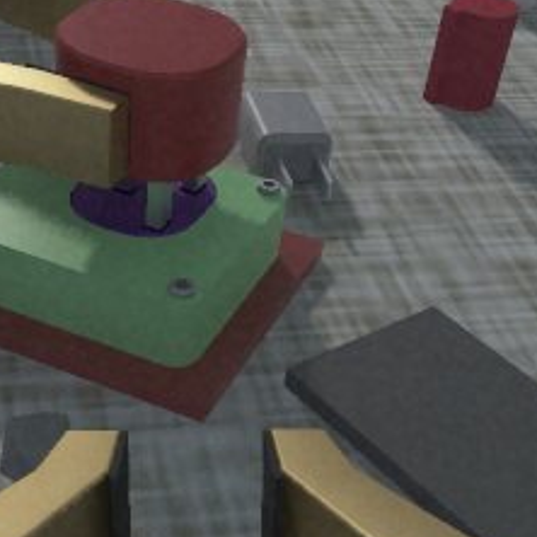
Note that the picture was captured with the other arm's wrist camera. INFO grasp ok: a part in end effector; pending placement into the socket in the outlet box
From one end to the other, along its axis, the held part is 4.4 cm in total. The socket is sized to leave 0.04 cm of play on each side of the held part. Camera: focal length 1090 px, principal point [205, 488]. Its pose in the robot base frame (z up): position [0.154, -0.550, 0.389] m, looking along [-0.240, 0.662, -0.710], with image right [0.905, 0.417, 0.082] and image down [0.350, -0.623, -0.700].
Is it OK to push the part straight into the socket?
Yes. It's lined up and straight, so guide it straight in.
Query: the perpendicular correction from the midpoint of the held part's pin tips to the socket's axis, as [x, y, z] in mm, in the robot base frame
[-0.2, 0.1, 0.0]
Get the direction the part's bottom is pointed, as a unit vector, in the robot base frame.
[0.00, 0.00, -1.00]
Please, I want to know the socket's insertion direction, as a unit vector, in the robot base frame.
[0.00, 0.00, -1.00]
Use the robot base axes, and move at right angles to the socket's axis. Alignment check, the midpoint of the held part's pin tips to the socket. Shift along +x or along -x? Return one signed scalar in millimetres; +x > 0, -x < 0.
-0.2
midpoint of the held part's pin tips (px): [144, 194]
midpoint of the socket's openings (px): [144, 194]
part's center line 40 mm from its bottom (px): [151, 46]
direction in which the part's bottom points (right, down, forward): [-0.08, 0.70, 0.71]
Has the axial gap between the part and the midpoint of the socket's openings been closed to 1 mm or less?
yes
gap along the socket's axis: 0.2 mm
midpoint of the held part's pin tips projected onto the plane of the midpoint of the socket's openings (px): [144, 194]
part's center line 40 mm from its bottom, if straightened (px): [151, 46]
